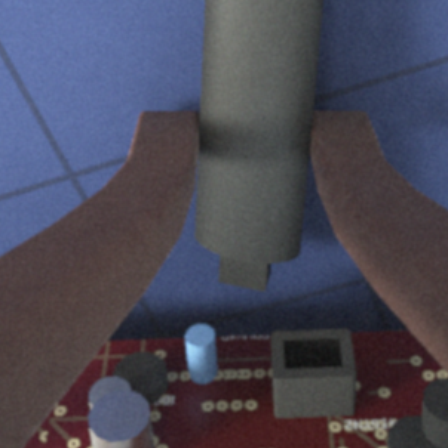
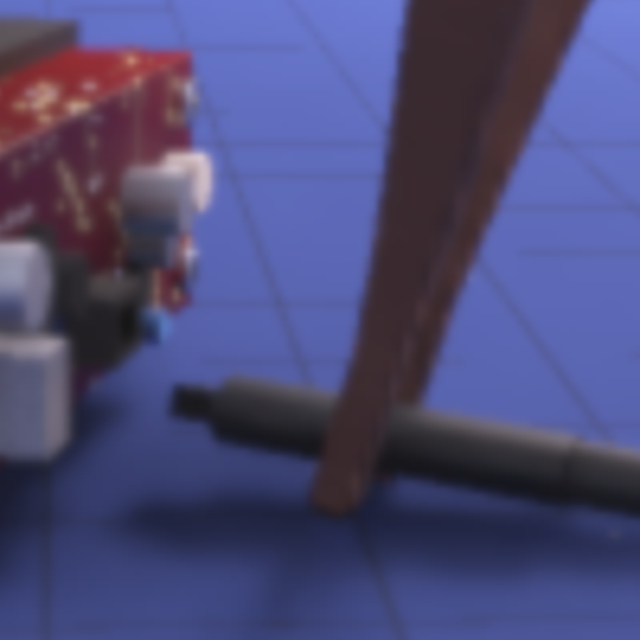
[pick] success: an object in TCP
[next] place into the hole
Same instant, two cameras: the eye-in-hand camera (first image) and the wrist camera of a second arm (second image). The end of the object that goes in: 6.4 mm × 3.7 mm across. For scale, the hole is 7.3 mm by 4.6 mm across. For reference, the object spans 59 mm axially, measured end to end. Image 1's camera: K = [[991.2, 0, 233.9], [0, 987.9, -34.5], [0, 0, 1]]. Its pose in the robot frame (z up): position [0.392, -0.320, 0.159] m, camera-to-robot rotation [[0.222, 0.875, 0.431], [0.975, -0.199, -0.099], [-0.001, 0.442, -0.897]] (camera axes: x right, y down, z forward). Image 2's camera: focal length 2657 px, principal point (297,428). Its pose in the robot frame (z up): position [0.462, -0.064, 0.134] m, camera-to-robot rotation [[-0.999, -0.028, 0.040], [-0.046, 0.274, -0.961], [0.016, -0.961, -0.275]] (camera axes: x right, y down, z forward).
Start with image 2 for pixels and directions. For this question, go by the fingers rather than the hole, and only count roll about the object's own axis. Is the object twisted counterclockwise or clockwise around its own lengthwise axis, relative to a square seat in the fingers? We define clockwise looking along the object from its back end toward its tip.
clockwise
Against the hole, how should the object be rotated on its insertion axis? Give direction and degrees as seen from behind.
Anticlockwise 14°
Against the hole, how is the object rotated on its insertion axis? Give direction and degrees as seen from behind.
Clockwise 14°
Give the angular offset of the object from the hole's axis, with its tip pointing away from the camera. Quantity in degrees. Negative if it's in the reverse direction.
4
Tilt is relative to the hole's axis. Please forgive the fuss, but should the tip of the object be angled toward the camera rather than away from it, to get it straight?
Yes
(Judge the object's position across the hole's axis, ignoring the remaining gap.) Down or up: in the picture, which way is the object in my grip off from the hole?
down
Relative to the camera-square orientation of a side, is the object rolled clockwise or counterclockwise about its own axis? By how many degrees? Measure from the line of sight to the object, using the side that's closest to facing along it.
Can't tell exactly from this view: probably between 21° clockwise and 29° counterclockwise. A closer look or another angle would help.
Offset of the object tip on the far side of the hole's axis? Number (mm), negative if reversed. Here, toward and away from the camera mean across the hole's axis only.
11
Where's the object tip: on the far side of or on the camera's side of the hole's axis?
far side
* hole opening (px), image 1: (312,353)
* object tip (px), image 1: (244,278)
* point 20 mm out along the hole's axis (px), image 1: (310,230)
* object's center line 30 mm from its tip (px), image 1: (258,81)
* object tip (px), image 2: (179,399)
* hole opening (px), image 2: (129,324)
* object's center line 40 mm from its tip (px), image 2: (537,466)
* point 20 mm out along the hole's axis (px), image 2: (316,337)
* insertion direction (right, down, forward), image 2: [-0.98, -0.08, 0.21]
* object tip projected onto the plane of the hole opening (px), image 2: (150,397)
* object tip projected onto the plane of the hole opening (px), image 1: (245,296)
